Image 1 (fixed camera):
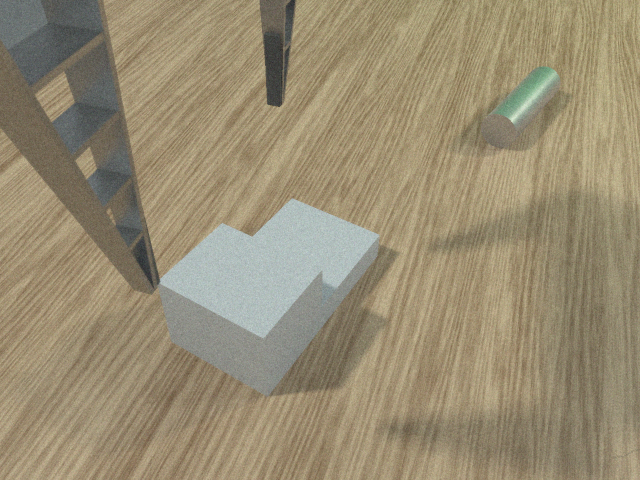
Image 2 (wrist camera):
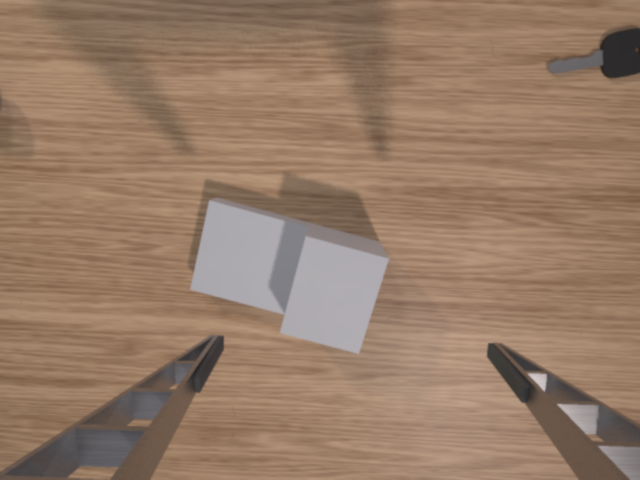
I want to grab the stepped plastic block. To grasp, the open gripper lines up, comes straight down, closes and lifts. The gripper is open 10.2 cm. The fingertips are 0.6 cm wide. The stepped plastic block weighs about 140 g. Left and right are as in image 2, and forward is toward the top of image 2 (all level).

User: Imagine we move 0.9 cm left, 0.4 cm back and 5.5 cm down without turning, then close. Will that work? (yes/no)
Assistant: no

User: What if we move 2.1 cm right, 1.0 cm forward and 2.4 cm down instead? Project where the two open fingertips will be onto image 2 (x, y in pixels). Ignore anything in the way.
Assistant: [283, 298] and [516, 304]

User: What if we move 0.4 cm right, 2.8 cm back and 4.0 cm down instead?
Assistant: [255, 358] and [462, 363]

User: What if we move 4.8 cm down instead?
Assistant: [248, 300] and [452, 305]

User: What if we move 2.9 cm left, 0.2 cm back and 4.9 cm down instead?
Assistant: [191, 302] and [392, 307]

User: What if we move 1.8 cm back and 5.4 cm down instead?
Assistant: [251, 328] and [446, 333]

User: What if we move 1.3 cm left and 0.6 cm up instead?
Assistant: [185, 349] and [457, 356]
